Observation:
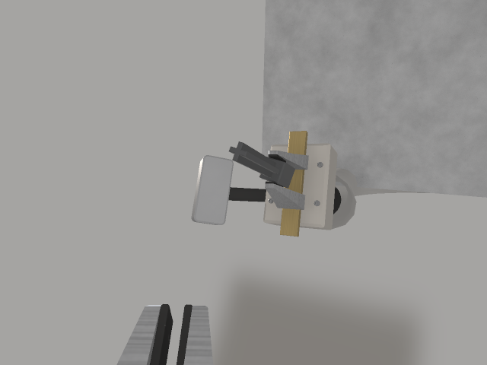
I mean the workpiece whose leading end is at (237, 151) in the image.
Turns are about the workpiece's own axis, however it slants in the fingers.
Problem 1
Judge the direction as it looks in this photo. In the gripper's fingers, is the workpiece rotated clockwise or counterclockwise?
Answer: Clockwise
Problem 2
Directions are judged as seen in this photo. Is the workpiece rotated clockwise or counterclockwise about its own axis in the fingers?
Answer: Clockwise
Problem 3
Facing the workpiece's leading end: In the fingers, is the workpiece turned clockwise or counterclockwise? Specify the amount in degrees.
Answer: 16 deg clockwise
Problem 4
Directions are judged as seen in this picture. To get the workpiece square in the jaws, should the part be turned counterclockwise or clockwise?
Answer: Counterclockwise
